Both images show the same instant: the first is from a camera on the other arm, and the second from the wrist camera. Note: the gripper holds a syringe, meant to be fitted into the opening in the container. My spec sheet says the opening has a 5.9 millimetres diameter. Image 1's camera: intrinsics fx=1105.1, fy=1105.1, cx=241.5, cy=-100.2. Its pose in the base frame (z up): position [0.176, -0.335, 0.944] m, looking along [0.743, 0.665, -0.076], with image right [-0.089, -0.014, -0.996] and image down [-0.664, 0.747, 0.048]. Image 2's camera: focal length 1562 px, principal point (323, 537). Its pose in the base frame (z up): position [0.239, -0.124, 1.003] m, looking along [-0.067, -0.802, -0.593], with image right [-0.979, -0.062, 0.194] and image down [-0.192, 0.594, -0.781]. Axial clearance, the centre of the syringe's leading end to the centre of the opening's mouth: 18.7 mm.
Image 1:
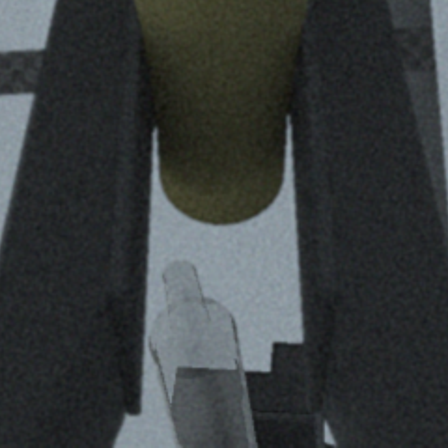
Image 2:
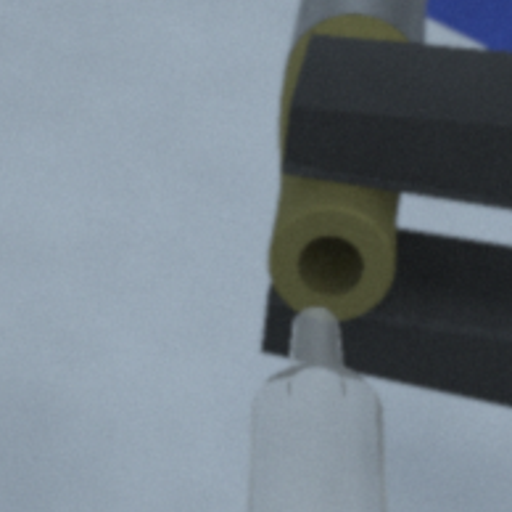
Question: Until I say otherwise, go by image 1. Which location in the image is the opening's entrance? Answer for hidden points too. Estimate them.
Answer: (221, 172)
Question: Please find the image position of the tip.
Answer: (179, 274)
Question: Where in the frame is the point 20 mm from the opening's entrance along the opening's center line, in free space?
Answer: (221, 286)
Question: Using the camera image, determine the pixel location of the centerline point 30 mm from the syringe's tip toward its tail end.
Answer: (211, 425)
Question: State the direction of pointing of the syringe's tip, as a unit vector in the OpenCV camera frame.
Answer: [-0.09, -0.79, -0.60]
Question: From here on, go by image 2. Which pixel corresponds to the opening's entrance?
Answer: (330, 266)
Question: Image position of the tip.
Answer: (315, 325)
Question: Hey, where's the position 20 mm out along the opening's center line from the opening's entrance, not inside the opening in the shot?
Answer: (315, 383)
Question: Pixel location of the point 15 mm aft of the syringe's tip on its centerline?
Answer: (316, 450)
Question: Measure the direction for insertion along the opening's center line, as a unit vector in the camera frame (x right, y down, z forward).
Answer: [0.06, -0.60, 0.80]
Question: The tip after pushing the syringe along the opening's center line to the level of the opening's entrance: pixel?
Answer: (330, 220)
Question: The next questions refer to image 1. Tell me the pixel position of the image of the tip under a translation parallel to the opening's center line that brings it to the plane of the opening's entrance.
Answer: (174, 167)
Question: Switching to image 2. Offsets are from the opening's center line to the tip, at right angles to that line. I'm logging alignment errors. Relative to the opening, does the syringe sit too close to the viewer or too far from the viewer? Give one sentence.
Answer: It sits too close to the viewer.
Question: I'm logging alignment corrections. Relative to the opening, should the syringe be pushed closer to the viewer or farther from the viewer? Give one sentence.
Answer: It should be pushed farther from the viewer.
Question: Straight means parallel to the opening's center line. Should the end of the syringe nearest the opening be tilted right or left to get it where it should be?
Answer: right
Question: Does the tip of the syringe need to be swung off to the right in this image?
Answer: Yes.
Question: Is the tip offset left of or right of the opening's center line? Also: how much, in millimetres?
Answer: Left, 0.6 mm
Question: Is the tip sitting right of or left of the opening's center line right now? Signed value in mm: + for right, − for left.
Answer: -0.6
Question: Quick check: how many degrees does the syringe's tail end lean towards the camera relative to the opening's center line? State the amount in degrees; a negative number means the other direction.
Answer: -6
